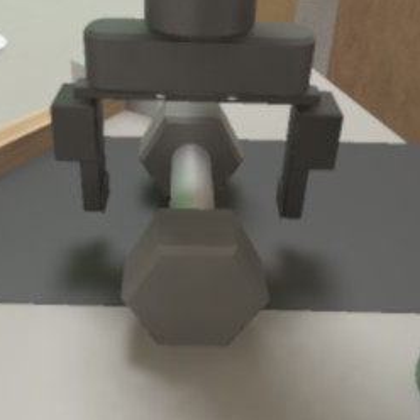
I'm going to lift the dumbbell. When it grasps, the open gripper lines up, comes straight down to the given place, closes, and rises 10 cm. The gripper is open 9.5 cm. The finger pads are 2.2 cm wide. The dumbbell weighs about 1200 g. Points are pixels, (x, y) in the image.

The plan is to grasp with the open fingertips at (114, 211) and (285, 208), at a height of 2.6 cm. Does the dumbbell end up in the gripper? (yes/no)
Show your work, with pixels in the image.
Way in: clear.
The fingers overlap it by 1.5 cm from their tips.
Width at the pads: 2.4 cm
Once gripped, the pads press on it head-on.
Weight: about 1200 g
Center of mass: (192, 202), 0.4 cm horizontally from the middle of where it's gripped
The pads can hold that.
Answer: yes
